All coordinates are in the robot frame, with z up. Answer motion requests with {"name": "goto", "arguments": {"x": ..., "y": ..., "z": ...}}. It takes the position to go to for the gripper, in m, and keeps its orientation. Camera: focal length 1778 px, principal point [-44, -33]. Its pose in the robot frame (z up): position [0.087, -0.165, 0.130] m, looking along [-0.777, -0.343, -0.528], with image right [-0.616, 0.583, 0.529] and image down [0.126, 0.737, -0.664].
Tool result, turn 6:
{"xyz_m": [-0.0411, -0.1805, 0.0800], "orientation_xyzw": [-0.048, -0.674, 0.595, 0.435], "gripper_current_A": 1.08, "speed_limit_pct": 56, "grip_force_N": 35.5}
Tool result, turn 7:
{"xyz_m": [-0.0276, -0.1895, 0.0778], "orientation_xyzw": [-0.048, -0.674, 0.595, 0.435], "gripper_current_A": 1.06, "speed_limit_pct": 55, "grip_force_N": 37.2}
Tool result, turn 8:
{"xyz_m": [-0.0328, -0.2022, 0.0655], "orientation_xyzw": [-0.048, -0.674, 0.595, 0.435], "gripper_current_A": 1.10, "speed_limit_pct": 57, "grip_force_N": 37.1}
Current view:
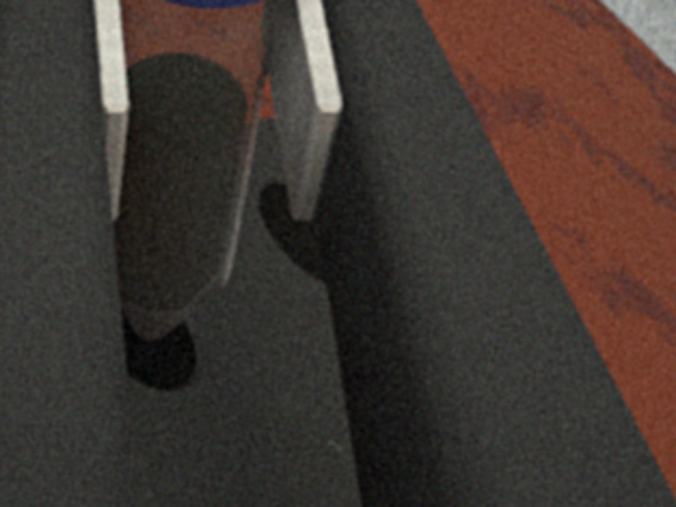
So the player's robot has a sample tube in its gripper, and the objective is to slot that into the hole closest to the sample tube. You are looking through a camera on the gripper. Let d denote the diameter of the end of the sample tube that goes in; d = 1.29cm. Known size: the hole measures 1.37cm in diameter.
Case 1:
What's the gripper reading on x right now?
-0.0328

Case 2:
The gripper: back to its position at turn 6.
{"name": "goto", "arguments": {"x": -0.0411, "y": -0.1805, "z": 0.0800}}

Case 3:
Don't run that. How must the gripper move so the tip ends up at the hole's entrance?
{"name": "goto", "arguments": {"x": -0.0331, "y": -0.2030, "z": 0.0645}}
